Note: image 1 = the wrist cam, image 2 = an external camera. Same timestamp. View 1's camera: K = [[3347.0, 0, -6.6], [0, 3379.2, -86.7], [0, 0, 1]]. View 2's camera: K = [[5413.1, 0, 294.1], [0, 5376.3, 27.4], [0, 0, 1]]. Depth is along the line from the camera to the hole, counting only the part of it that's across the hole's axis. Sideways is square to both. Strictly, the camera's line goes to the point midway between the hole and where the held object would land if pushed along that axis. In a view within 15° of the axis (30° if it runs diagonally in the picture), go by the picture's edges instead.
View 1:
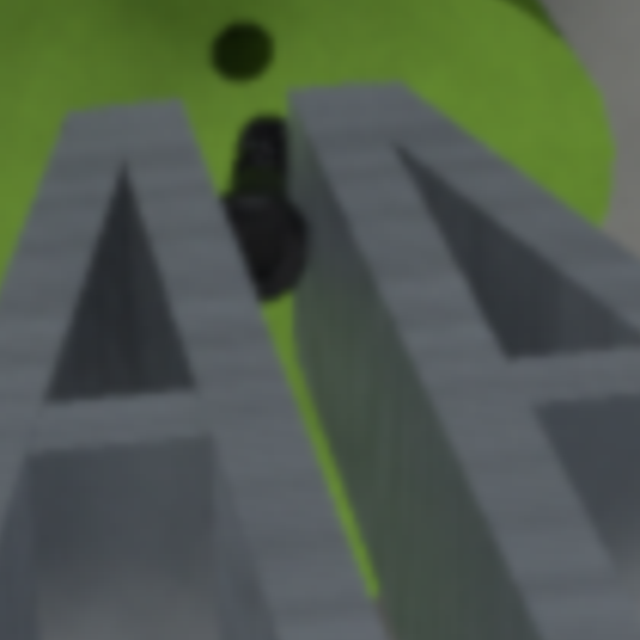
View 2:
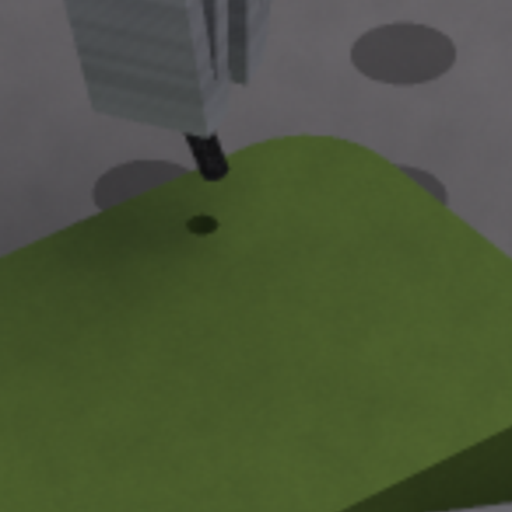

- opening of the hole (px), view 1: (242, 52)
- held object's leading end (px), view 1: (268, 143)
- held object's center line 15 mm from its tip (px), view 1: (255, 227)
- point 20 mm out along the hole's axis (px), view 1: (317, 232)
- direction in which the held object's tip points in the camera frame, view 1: [0.12, -0.17, 0.98]
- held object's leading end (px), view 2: (215, 172)
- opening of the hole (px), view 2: (202, 224)
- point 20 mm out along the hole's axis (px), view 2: (197, 65)
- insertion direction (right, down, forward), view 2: [0.02, 0.81, 0.59]
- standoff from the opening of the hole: 7.1 mm
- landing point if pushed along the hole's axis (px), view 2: (217, 228)
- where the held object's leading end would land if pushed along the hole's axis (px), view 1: (243, 82)

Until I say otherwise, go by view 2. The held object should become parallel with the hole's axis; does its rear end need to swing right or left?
right

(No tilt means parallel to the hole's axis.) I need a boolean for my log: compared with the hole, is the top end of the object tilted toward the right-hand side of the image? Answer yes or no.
no

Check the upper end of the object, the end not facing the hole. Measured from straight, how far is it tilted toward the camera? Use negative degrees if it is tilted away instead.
6°

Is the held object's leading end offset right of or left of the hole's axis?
right

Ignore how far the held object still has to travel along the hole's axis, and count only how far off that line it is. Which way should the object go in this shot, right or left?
It should go left.

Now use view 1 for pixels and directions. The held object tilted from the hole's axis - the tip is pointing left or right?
right

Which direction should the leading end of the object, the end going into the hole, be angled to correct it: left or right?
left
